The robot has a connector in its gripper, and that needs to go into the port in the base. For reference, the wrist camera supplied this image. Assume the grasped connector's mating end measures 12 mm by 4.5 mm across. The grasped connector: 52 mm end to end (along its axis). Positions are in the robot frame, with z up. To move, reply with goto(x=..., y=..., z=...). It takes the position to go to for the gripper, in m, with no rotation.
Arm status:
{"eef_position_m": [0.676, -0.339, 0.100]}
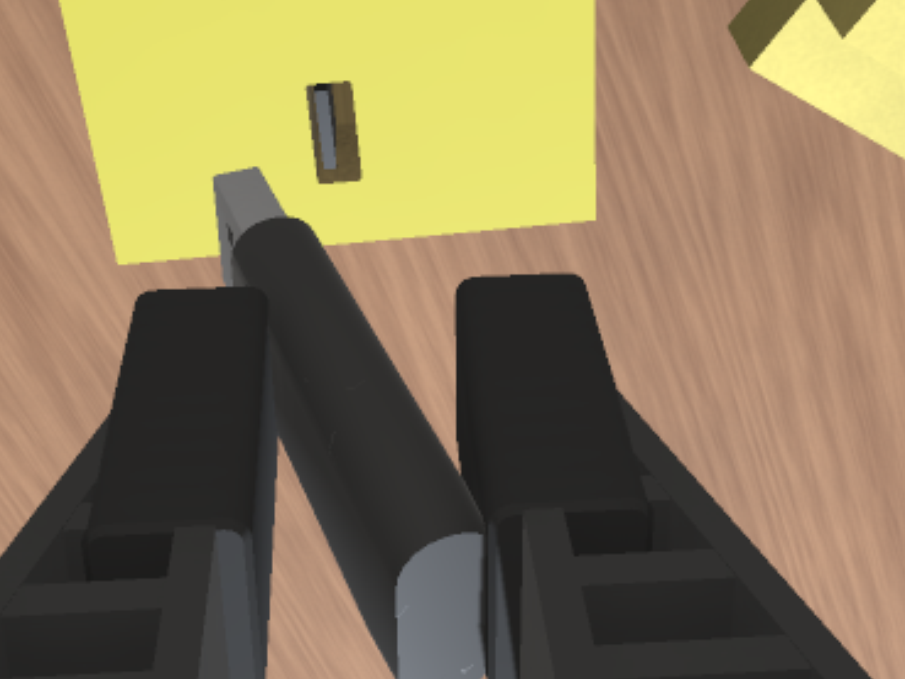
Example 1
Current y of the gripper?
-0.339

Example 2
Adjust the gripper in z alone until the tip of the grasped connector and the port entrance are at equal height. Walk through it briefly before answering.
Now at [0.676, -0.339, 0.100]
Move by [0.000, 0.000, -0.015]
x: 0.676 + 0.000 = 0.676
y: -0.339 + 0.000 = -0.339
z: 0.100 - 0.015 = 0.085
So: goto(x=0.676, y=-0.339, z=0.085)
